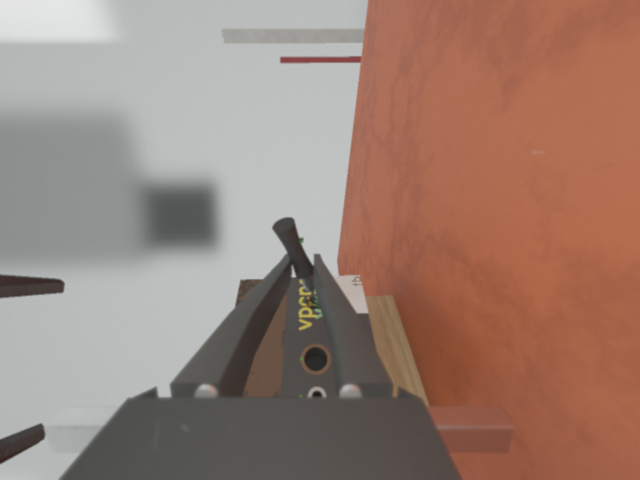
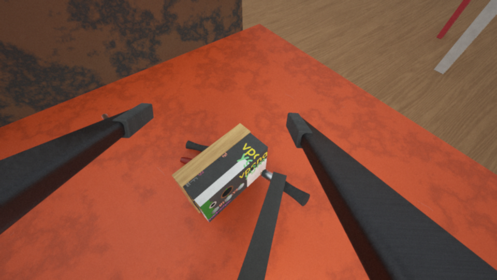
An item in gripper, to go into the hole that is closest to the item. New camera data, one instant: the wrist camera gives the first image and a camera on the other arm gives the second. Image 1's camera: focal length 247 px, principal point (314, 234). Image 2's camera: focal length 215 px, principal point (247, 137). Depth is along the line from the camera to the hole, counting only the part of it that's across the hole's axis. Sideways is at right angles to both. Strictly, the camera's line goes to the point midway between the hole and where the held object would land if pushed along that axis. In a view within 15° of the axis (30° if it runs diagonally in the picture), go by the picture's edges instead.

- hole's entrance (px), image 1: (313, 302)
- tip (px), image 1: (311, 285)
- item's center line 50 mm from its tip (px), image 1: (289, 238)
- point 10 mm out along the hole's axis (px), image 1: (313, 294)
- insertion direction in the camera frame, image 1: [0.00, 0.77, 0.64]
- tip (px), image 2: (263, 172)
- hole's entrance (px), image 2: (252, 168)
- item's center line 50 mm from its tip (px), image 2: (296, 194)
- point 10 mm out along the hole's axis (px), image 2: (258, 173)
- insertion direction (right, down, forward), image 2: [-0.70, -0.57, 0.42]
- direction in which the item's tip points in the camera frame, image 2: [-0.69, -0.38, 0.62]
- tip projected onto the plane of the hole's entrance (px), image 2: (255, 165)
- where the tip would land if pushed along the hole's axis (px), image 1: (311, 297)
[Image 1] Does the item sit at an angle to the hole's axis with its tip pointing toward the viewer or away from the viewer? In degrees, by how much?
toward, 1 degree
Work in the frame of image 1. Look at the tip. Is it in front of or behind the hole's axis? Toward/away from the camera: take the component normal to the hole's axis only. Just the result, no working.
behind
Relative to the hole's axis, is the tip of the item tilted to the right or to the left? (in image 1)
right
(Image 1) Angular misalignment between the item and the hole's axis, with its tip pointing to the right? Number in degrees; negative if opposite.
+16
